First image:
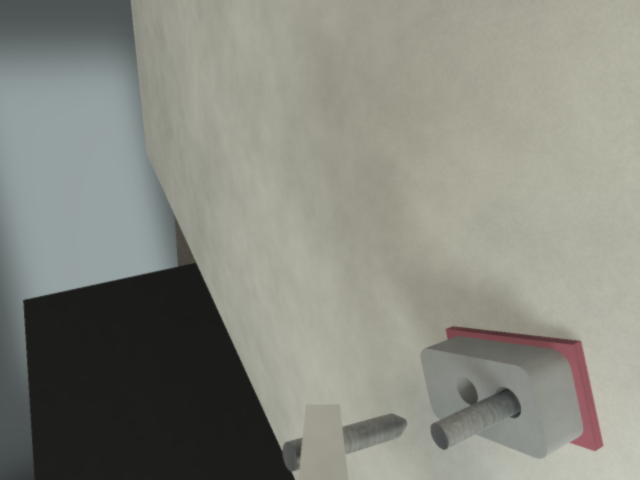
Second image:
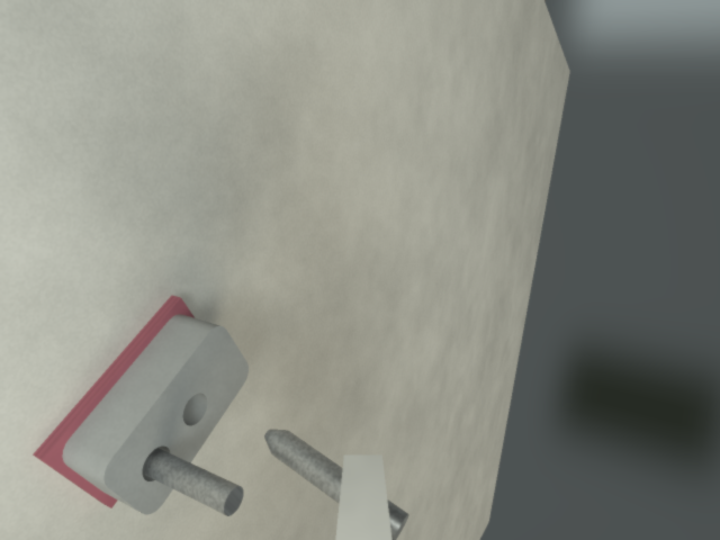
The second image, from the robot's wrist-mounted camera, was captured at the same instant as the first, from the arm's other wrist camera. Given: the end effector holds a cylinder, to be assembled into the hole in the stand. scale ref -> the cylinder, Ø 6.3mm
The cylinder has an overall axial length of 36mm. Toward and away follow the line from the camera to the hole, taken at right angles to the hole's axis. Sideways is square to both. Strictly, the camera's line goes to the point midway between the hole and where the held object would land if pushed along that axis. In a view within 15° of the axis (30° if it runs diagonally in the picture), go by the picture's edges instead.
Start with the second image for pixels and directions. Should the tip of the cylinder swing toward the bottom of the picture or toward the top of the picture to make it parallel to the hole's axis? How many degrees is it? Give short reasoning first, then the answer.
Tip at [267, 433]
30 mm back along its center line: [376, 510]
If it were straight, that would be at [384, 479]
The difference has a component of 32.5 px toward the bottom of the picture
At about 5.18 px/mm, that's 32.5 / 5.18 = 6.3 mm
Its back end leans asin(6.3 / 30) = 12° that way, so its tip points toward the top of the picture
So: down, 12°
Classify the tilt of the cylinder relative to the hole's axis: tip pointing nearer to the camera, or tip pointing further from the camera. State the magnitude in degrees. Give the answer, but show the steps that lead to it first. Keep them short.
If it were straight, the cylinder would be seen about 59° from end-on
It's seen about 68° from end-on
Its back end leans 68 - 59 = 9° further from the camera, so its tip points nearer to the camera
So: nearer, 9°
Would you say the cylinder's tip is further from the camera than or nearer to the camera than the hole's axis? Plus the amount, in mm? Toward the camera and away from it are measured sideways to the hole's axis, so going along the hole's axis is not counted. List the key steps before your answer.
The second image: tip at [267, 433], hole at [195, 409]
The first image: tip at [404, 422], hole at [467, 390]
Let g be the gap along the axis, d the offset away from the second image's camera, and s the offset downward in the second image
s ≈ -1.0 mm
In the second image it looks 17.2 mm out along the axis: 0.78 g + 0.62 d = 17.2
In the first image it looks 0.8 mm across the axis (down is positive): -0.99 d + 0.15 s = 0.8
Solving: g = 22.8 mm, d = -1.0 mm
So: nearer, 1.0 mm
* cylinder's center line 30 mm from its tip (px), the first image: [311, 449]
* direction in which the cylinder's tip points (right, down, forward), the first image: [0.82, 0.01, 0.57]
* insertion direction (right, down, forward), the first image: [0.88, -0.19, 0.44]
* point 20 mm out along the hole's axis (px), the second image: [258, 434]
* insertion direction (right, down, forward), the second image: [-0.88, -0.18, 0.44]
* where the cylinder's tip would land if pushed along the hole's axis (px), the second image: [195, 404]
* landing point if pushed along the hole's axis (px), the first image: [466, 394]
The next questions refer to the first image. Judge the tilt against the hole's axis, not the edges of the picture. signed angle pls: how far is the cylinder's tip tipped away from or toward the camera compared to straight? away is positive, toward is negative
+13°
